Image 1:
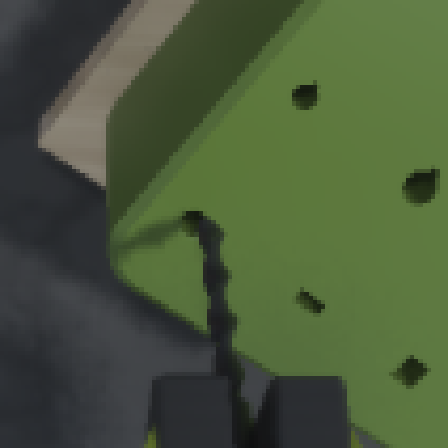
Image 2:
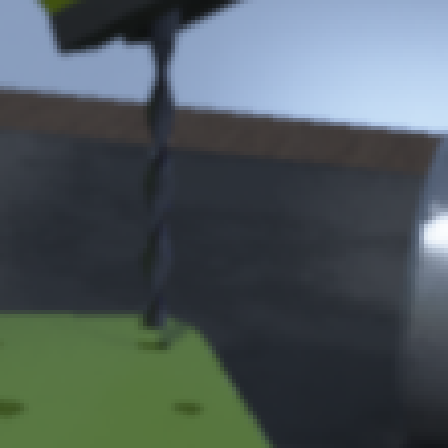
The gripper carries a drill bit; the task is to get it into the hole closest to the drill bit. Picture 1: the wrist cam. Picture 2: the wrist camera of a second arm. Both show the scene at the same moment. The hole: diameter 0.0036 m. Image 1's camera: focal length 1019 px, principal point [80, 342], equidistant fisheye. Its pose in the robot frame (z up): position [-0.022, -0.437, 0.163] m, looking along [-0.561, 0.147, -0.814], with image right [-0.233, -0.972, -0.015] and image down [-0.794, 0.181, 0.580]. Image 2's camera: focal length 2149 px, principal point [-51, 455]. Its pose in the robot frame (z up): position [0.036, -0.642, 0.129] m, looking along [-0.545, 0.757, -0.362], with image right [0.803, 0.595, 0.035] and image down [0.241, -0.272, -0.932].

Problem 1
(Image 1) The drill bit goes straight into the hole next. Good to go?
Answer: Not yet. Tilt the drill bit's tail end 3.7° to the near side, pivoting on its leading end. Move the drill bit 2 mm left and 1 mm to the far side. Then guide it straight in.
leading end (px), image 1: [210, 225]
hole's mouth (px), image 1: [193, 224]
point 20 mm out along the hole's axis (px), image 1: [207, 313]
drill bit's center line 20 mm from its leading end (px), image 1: [223, 327]
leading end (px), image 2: [153, 327]
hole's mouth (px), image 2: [153, 345]
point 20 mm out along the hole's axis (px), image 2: [165, 177]
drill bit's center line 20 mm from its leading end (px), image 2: [159, 154]
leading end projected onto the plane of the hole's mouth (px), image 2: [151, 351]
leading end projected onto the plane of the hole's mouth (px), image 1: [207, 213]
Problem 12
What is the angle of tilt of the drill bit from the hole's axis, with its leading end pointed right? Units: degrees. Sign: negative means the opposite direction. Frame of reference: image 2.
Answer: 2.3
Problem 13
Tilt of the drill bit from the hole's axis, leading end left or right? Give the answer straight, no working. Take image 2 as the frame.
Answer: right
